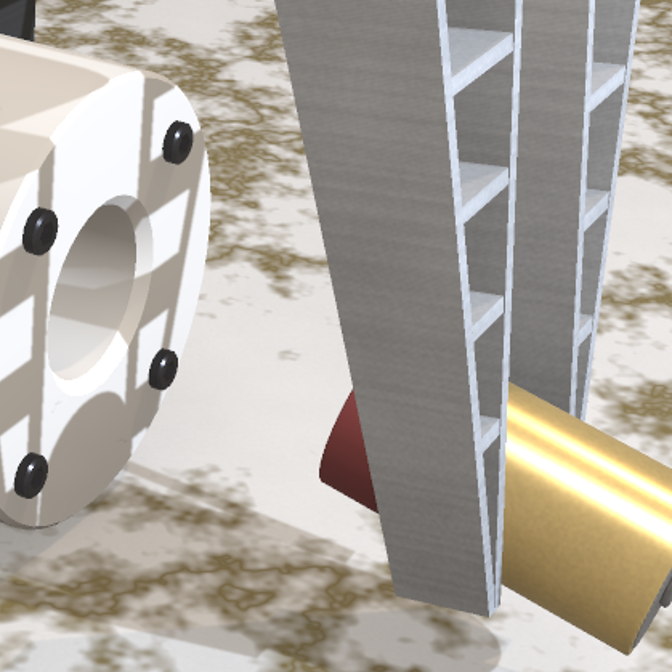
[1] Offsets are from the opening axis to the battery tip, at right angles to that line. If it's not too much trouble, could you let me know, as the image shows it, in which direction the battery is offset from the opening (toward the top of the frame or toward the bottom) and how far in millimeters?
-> Toward the bottom of the frame, 4.0 mm

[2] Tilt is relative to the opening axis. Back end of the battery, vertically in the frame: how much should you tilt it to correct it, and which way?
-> 12°, up

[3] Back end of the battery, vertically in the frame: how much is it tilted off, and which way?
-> 12°, down

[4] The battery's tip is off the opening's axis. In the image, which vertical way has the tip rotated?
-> Up

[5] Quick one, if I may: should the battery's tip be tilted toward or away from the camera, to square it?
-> Away

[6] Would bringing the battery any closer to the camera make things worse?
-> No

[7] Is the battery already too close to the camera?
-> No
